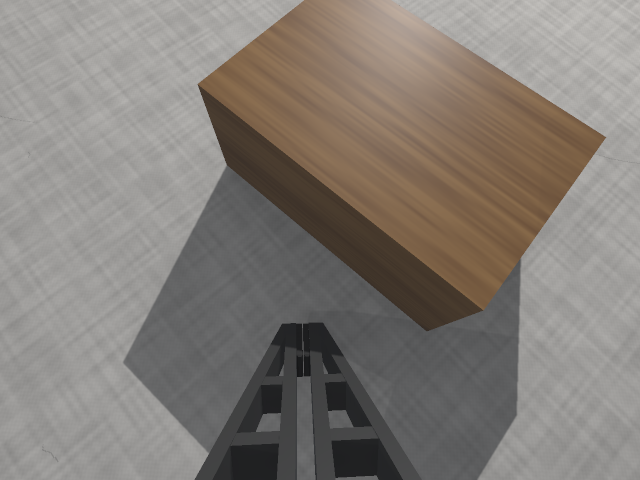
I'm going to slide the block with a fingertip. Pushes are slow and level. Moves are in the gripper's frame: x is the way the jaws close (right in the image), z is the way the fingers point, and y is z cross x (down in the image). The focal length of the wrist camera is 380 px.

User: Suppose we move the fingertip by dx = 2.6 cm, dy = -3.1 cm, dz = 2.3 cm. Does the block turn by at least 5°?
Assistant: Yes
